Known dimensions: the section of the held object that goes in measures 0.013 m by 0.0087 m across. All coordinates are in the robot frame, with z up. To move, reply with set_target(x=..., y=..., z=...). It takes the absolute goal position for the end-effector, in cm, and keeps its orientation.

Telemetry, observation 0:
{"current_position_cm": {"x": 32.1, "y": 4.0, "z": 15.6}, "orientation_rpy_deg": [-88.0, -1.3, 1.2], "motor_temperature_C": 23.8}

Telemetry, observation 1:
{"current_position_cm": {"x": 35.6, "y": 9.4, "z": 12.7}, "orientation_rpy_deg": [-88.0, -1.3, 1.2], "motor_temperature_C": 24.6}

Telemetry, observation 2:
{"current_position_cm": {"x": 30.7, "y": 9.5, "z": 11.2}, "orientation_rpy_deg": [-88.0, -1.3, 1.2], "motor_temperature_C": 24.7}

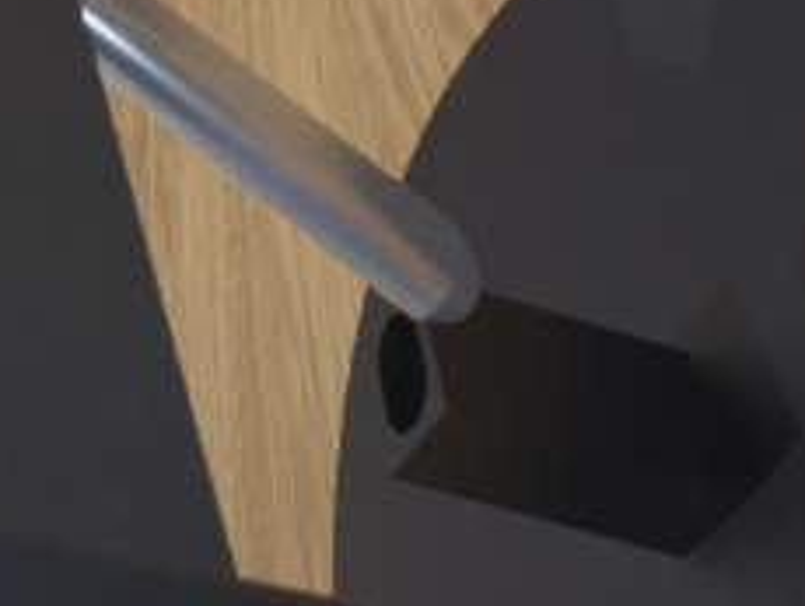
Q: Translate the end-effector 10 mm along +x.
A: set_target(x=31.7, y=9.5, z=11.2)
